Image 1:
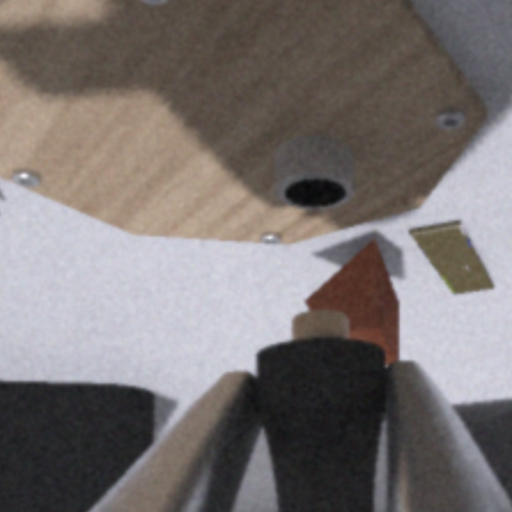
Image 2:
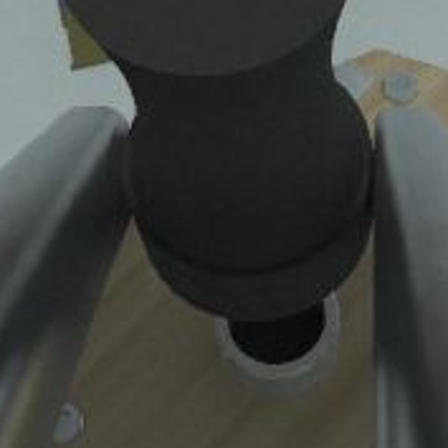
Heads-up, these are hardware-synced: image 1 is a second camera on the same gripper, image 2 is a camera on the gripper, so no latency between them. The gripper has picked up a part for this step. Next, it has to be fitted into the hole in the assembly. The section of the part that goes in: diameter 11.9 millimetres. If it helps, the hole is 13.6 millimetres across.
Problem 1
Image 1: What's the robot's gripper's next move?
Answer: It's lined up and straight, so slide it straight in.
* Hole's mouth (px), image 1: [315, 193]
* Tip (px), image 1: [319, 318]
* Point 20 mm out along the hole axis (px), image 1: [318, 280]
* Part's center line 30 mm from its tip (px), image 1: [324, 462]
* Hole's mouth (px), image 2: [276, 316]
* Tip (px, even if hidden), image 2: [261, 237]
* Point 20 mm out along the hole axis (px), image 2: [266, 262]
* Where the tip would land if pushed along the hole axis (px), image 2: [276, 317]
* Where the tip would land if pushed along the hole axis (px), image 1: [315, 193]
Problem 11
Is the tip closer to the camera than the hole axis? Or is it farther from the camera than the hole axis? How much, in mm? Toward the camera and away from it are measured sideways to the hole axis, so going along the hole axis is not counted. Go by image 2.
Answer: 0 mm
